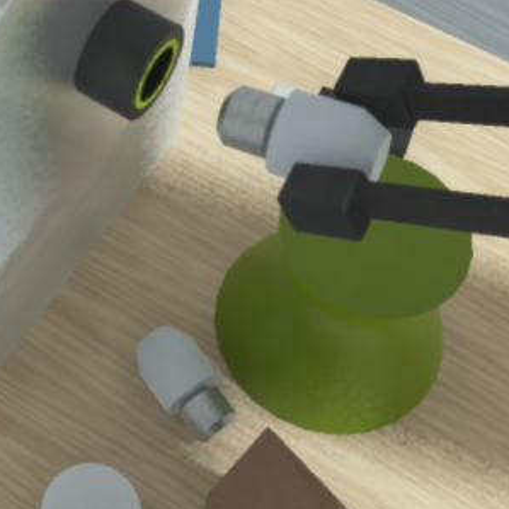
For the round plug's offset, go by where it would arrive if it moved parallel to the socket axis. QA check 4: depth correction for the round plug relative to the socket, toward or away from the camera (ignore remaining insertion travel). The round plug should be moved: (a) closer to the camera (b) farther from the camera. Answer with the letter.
b

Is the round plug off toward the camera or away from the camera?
toward the camera

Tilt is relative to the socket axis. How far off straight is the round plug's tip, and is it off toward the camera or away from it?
5°, away from the camera

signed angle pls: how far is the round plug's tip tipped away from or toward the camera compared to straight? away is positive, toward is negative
+5°

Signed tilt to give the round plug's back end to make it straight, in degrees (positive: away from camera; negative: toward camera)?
+5°

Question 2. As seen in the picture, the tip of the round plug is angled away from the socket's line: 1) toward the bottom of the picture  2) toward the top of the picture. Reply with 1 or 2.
1

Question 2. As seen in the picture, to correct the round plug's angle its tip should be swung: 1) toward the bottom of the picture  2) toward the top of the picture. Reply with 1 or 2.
2

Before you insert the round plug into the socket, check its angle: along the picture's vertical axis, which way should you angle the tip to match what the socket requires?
Up
